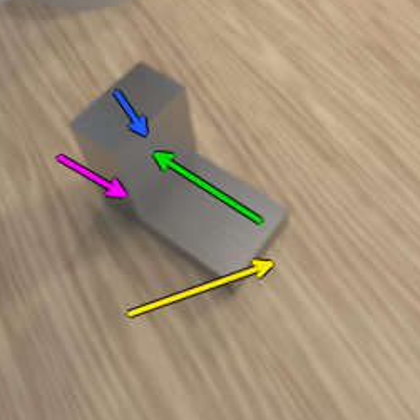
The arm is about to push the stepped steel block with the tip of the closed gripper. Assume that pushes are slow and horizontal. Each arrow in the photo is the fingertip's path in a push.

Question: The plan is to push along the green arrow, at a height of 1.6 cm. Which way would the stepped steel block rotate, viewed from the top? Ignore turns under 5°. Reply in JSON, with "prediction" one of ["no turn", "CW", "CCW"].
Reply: {"prediction": "CCW"}
